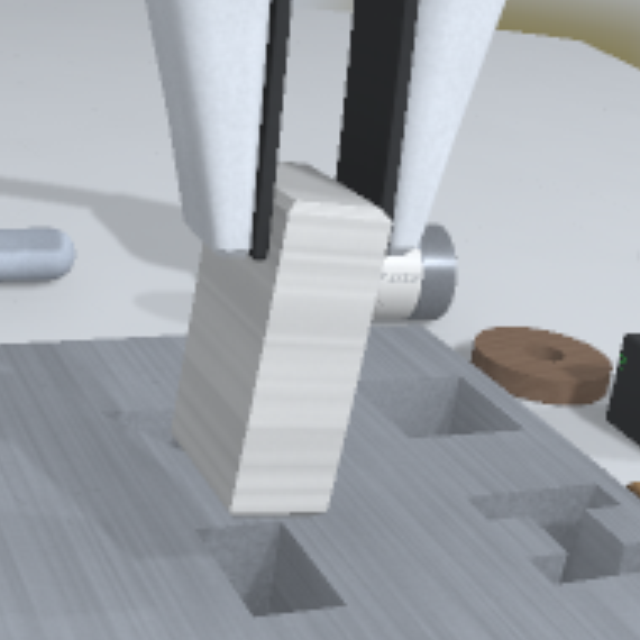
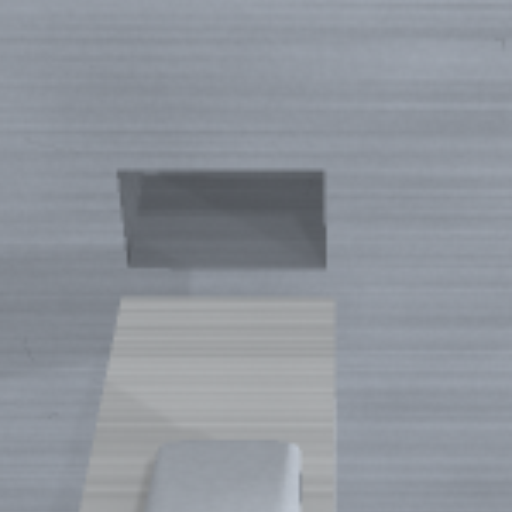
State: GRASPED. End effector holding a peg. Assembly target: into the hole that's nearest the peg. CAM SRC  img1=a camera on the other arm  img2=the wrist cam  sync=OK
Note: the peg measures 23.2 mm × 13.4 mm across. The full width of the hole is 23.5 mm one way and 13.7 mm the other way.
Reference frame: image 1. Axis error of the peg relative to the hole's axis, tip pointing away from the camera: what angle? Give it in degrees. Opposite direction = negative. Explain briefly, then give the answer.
Tip at (243, 478)
30 mm back along its center line: (286, 262)
If it were straight, that would be at (268, 261)
The difference has a component of 2.5 px away from the camera
At about 2.4 px/mm, that's 2.5 / 2.4 = 1.0 mm
Its tail end leans asin(1.0 / 30) = 2° that way, so its tip points towards the camera
Answer: -2
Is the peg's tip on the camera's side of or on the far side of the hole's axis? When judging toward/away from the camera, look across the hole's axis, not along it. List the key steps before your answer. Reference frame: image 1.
Image 1: tip at (243, 478), hole at (268, 566)
Image 2: tip at (231, 342), hole at (224, 220)
Let g be the gap along the axis, d the offset away from image 1's camera, and s the offset to the right in image 1
s ≈ -4.8 mm
In image 1 it looks 11.0 mm out along the axis: 0.86 g + 0.51 d + 0.01 s = 11.0
In image 2 it looks 2.1 mm across the axis (right is positive): -0.95 d + 0.3 s = 2.1
Solving: g = 15.1 mm, d = -3.7 mm
Answer: Camera's side
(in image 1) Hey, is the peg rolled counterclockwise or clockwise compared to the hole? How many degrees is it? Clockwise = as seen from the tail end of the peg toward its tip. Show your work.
Across its tip, its midline runs from (205, 478) to (281, 478)
Matched to the hole, that would run from (205, 478) to (281, 478)
So it's rolled about 0°
Answer: 0°
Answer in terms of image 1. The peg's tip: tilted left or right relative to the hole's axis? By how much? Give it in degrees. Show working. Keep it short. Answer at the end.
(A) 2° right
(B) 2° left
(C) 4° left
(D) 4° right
Tip at (243, 478)
30 mm back along its center line: (286, 262)
If it were straight, that would be at (268, 261)
The difference has a component of 18.8 px right
At about 8.11 px/mm, that's 18.8 / 8.11 = 2.3 mm
Its tail end leans asin(2.3 / 30) = 4° that way, so its tip points left
Answer: C
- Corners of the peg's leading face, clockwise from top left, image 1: (179, 443), (253, 444), (312, 516), (233, 517)
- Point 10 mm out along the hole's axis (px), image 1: (276, 503)
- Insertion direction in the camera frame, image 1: [-0.04, 0.89, 0.46]
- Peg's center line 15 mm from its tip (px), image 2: (224, 422)
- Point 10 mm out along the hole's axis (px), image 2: (219, 272)
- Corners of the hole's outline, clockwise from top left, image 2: (116, 169), (325, 170), (326, 269), (128, 268)
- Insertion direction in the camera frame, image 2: [-0.01, -0.71, 0.71]
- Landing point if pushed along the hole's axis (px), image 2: (238, 262)
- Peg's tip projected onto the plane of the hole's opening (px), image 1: (232, 575)
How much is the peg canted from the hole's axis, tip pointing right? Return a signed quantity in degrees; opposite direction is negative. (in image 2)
1
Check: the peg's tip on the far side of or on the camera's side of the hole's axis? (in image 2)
Far side
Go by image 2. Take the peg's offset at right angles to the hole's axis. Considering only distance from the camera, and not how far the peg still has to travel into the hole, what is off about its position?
It is too far from the camera
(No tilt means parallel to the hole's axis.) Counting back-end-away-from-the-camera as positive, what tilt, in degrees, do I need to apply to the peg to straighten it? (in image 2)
5 degrees
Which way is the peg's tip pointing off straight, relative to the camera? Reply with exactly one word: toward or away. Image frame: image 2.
away
